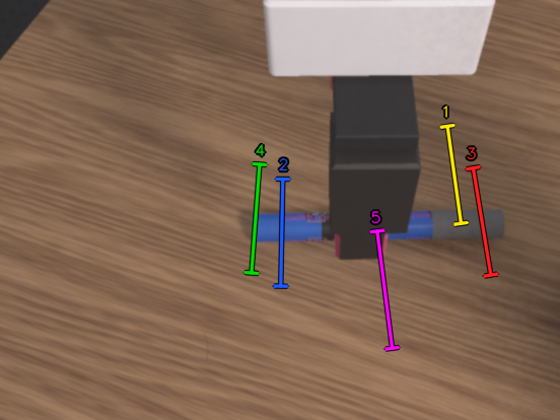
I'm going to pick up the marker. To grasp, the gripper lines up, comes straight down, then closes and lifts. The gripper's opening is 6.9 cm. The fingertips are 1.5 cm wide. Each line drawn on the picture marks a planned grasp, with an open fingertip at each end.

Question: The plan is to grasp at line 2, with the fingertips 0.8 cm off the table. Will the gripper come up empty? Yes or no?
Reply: No
